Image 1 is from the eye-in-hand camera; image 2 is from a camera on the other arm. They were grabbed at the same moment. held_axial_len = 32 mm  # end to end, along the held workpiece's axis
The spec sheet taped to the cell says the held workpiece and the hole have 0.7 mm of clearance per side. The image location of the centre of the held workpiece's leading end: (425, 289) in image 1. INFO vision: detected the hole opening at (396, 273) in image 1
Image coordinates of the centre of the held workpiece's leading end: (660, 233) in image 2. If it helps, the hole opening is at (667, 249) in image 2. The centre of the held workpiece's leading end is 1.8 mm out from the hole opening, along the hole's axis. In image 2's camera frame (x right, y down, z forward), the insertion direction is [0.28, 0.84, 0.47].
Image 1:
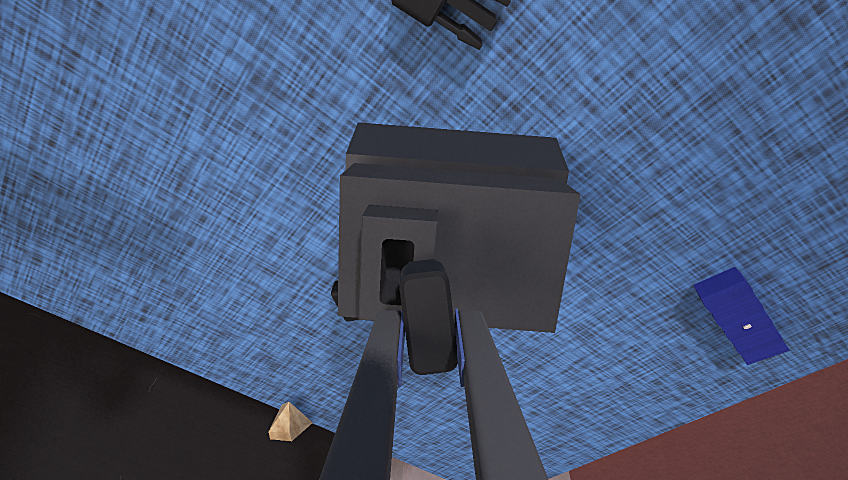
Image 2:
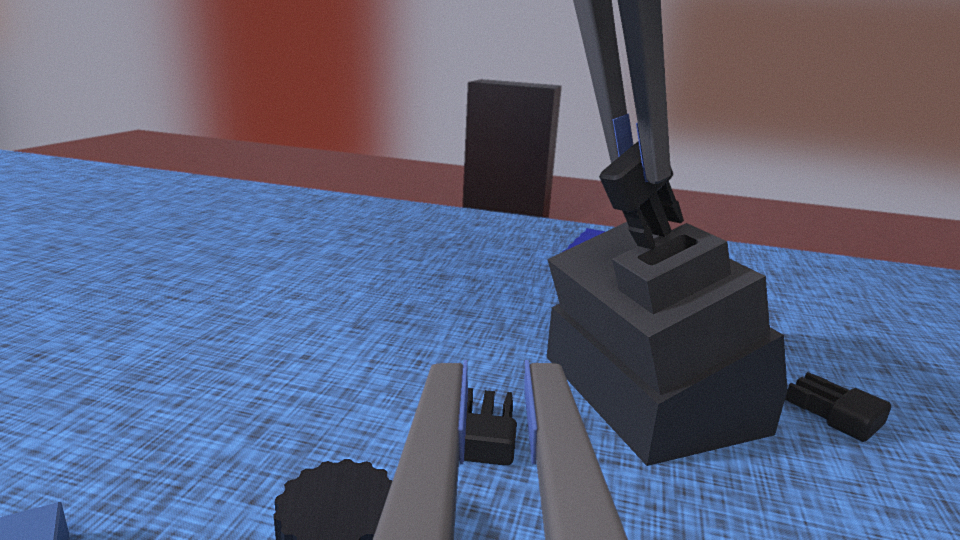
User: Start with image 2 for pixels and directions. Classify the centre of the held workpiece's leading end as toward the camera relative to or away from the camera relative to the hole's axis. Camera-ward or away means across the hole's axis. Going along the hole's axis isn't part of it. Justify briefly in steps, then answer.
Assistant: Image 2: tip at (660, 233), hole at (667, 249)
Image 1: tip at (425, 289), hole at (396, 273)
Let g be the gap along the axis, d the offset away from image 2's camera, and s the offset to the right in image 2
s ≈ -1.5 mm
In image 2 it looks 6.2 mm out along the axis: 0.86 g + 0.5 d = 6.2
In image 1 it looks 8.9 mm across the axis (right is positive): 0.92 d - 0.4 s = 8.9
Solving: g = 2.0 mm, d = 9.0 mm
=> Away
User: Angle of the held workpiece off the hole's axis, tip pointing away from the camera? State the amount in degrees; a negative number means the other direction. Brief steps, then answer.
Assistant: If it were straight, the held workpiece would be seen about 61° from end-on
It's seen about 58° from end-on
Its rear end leans 61 - 58 = 3° toward the camera, so its tip points away from the camera
=> +3
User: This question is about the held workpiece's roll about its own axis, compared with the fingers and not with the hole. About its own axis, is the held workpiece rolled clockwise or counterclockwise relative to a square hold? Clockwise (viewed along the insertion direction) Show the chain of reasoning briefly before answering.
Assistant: Across its tip, its midline runs from (644, 247) to (676, 218)
Square in the fingers, that would run from (642, 246) to (678, 219)
So it's rolled about 7° counterclockwise
=> Counterclockwise
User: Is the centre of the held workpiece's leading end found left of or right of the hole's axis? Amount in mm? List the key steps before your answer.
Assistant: Tip at (660, 233), hole at (667, 249)
Gap along the axis ≈ 1.8 mm
Pushed straight in, it lands at (661, 237)
Its miss has a component of 4.4 px left
Scale that way ≈ 3.0 px/mm
Offset = 4.4 / 3.0 = 1.5 mm
=> Left, 1.5 mm
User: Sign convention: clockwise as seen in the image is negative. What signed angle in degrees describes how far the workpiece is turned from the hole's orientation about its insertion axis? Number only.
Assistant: 11
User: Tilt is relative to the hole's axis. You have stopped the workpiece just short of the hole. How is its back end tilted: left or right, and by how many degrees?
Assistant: Left, 10°
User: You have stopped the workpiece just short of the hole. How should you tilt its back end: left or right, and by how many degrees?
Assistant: Right, 10°
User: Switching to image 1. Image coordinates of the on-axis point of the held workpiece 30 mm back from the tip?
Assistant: (429, 322)
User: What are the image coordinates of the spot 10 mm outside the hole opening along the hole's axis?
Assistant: (393, 287)
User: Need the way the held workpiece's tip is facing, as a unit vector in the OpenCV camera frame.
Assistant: [-0.03, -0.13, 0.99]
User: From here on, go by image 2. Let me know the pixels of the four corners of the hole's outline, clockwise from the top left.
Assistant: (635, 257), (683, 233), (700, 241), (651, 266)
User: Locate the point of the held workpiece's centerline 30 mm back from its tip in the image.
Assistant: (631, 161)
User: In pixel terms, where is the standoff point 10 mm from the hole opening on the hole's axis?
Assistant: (663, 224)
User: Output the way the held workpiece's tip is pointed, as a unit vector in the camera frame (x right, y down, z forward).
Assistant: [0.46, 0.76, 0.47]
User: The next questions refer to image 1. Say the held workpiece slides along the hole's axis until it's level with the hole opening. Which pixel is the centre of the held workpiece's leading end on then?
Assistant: (425, 286)
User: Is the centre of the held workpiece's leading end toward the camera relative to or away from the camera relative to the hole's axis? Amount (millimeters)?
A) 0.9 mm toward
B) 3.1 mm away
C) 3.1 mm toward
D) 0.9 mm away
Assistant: B
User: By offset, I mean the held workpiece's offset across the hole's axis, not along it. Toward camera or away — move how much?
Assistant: 3.1 mm toward the camera.
